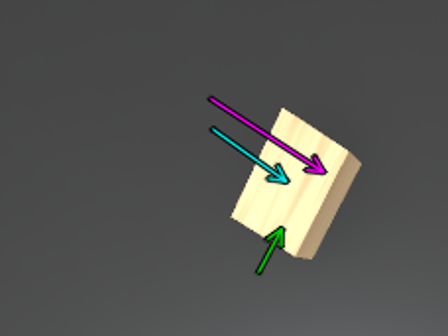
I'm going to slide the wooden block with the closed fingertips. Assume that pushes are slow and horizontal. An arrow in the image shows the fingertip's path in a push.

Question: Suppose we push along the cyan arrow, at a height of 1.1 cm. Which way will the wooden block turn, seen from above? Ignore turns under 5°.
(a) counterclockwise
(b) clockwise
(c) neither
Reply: c
